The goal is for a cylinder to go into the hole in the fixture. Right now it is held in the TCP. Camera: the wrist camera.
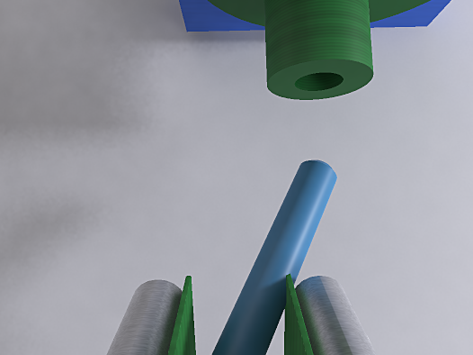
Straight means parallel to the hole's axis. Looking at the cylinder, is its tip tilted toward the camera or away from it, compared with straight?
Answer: away
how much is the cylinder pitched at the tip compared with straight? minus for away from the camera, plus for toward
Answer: -27°
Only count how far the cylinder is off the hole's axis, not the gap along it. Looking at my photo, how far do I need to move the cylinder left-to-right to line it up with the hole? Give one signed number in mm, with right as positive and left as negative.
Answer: +0.7 mm
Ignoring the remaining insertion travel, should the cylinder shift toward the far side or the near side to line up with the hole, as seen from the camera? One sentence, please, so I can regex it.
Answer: It should shift toward the near side.
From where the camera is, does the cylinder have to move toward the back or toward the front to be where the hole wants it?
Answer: front
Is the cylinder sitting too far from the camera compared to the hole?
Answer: Yes
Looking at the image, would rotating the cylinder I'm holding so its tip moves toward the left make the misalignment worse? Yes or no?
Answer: No
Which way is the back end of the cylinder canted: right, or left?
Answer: It's canted left.
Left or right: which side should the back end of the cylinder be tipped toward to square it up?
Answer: Right
